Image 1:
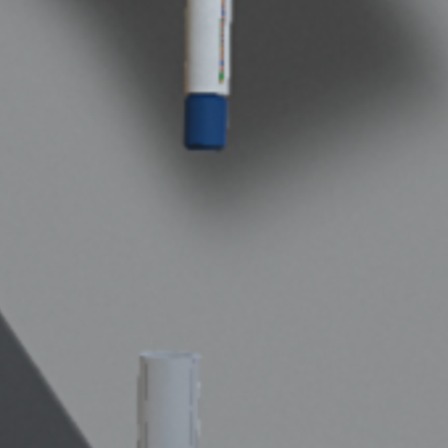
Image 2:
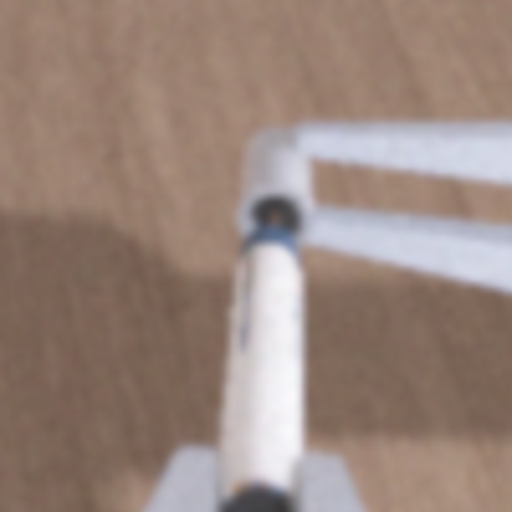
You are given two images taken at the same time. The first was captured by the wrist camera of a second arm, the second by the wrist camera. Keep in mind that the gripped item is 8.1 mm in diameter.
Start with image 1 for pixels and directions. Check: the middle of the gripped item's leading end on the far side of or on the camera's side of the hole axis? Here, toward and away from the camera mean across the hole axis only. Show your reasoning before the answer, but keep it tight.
Image 1: leading end at (204, 151), hole at (170, 354)
Image 2: leading end at (268, 252), hole at (274, 220)
Let g be the gap along the axis, d the offset away from image 1's camera, and s the offset to the right in image 1
s ≈ 5.4 mm
In image 1 it looks 38.2 mm out along the axis: 0.99 g + 0.13 d = 38.2
In image 2 it looks -0.7 mm across the axis (right is positive): -0.99 d + 0.12 s = -0.7
Solving: g = 38.4 mm, d = 1.4 mm
Final answer: far side
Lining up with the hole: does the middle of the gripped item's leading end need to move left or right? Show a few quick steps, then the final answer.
Leading end at (204, 151), hole at (170, 354)
Gap along the axis ≈ 38.3 mm
Pushed straight in, it lands at (198, 354)
Its miss has a component of 28.6 px right
Scale that way ≈ 5.33 px/mm
Offset = 28.6 / 5.33 = 5.4 mm
Final answer: left
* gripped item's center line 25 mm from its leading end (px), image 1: (208, 21)
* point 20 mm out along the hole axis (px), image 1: (172, 248)
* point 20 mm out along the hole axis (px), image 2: (273, 255)
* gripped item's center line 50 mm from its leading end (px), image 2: (263, 372)
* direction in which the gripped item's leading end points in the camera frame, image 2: [0.04, -0.37, 0.93]
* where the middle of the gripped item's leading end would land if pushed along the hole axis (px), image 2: (271, 186)
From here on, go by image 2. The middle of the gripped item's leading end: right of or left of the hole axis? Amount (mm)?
left, 0.5 mm
